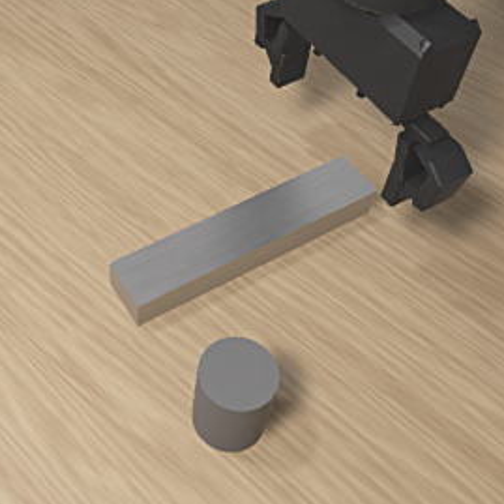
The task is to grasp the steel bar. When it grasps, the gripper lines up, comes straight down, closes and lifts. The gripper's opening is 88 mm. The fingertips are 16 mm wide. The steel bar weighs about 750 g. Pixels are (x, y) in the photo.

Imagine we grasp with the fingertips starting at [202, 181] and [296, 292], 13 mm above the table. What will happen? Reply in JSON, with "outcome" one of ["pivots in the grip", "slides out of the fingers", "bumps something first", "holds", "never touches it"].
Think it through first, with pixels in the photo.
Way in: clear.
The fingers overlap it by 7 mm from their tips.
Width at the pads: 30 mm
Once gripped, the pads press on it head-on.
Weight: about 750 g
Center of mass: [245, 236], 1 mm horizontally from the middle of where it's gripped
The pads can hold that.
Answer: {"outcome": "holds"}
